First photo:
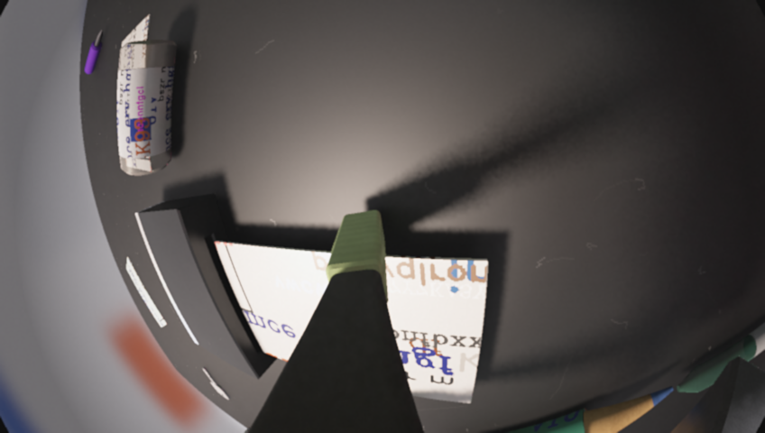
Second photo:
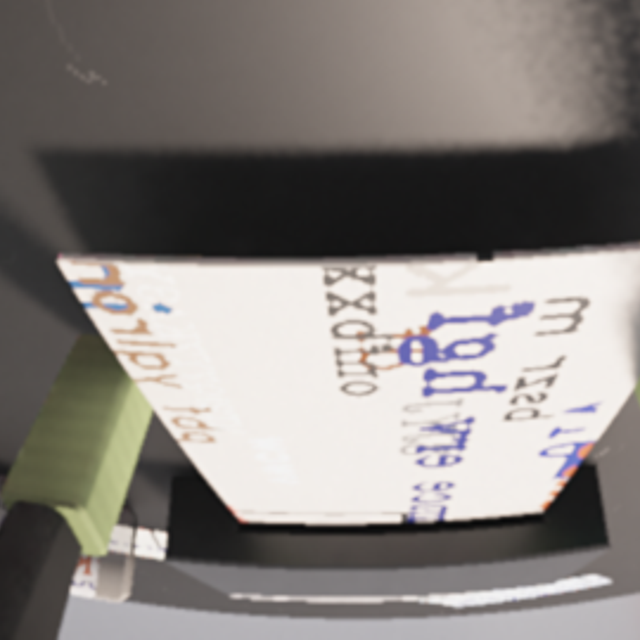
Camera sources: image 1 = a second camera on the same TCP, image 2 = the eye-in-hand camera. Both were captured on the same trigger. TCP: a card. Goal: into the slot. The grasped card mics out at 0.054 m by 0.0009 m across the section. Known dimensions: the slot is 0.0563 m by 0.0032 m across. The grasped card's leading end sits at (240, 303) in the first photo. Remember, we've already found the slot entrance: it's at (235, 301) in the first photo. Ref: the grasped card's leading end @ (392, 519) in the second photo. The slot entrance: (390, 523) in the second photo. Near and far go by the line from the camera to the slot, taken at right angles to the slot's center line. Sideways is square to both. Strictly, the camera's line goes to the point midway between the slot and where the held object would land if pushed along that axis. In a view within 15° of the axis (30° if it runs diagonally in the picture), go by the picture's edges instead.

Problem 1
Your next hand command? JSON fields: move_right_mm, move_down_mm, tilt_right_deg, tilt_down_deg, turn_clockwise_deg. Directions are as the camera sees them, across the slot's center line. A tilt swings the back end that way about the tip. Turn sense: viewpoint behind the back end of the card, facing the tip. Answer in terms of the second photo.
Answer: {"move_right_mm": -0.3, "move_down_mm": 0.1, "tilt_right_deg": -1, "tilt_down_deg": 1, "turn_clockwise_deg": 0}
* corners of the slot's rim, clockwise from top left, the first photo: (205, 238), (212, 235), (263, 348), (258, 353)
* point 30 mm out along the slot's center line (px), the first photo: (288, 318)
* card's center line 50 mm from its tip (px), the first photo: (351, 333)
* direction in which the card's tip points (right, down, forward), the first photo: [-0.93, 0.00, 0.37]
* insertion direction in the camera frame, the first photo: [-0.92, 0.01, 0.39]
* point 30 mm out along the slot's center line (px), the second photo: (386, 483)
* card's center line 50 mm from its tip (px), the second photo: (392, 427)
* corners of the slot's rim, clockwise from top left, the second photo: (238, 513), (542, 504), (544, 519), (237, 529)
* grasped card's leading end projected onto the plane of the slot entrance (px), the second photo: (392, 522)
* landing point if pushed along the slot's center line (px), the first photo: (235, 302)
